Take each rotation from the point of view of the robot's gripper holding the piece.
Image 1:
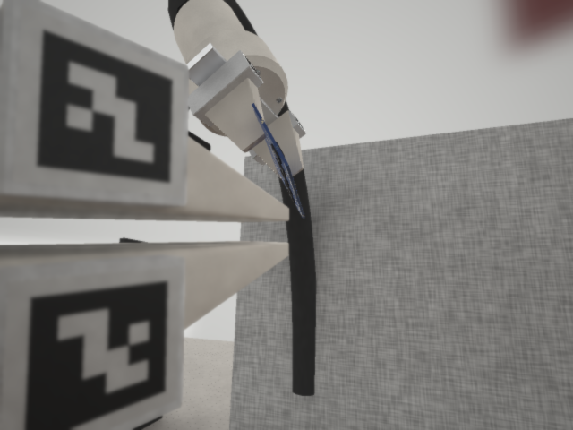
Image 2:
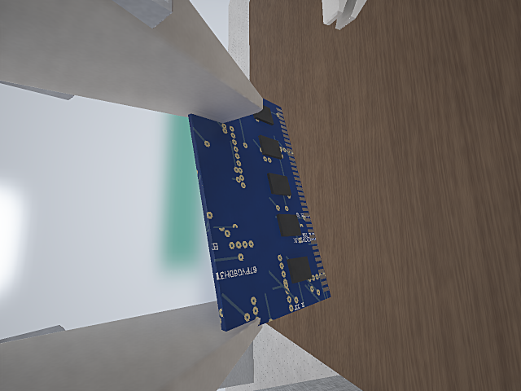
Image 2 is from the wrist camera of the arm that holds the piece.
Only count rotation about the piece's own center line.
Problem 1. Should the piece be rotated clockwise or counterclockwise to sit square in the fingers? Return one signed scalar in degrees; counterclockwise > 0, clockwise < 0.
-18
